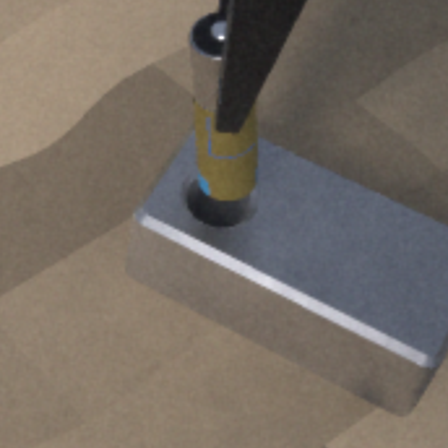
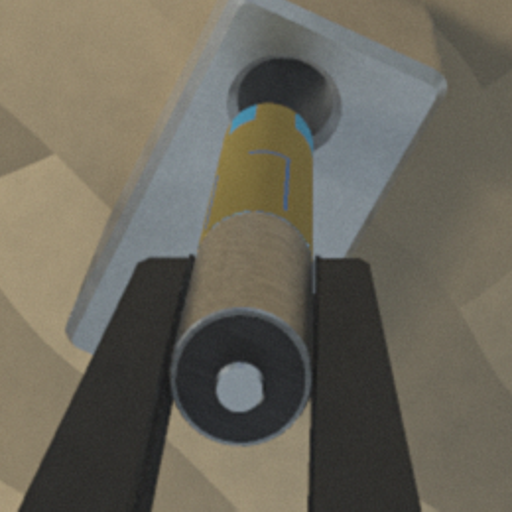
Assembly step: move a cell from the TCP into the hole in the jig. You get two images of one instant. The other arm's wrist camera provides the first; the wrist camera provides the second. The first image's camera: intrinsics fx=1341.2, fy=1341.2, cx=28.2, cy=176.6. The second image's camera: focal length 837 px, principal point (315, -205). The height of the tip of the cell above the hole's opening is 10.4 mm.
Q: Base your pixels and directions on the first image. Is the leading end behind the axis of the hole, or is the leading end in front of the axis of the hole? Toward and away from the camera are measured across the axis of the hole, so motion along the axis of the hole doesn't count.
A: in front
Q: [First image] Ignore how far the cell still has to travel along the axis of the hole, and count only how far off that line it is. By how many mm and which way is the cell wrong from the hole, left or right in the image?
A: 0.8 mm right
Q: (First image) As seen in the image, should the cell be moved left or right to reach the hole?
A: Left
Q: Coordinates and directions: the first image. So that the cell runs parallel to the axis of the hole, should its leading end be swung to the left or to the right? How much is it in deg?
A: left, 10 deg
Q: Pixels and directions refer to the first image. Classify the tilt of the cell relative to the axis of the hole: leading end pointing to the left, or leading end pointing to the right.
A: right
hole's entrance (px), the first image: (219, 196)
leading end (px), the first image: (227, 178)
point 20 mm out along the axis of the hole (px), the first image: (232, 148)
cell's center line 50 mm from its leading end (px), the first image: (222, 33)
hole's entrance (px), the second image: (284, 106)
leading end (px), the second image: (268, 146)
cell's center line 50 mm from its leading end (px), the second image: (240, 380)
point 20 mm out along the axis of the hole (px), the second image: (274, 184)
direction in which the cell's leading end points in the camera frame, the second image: [0.00, -0.04, 1.00]
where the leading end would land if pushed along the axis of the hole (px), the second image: (273, 108)
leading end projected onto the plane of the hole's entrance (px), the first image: (221, 202)
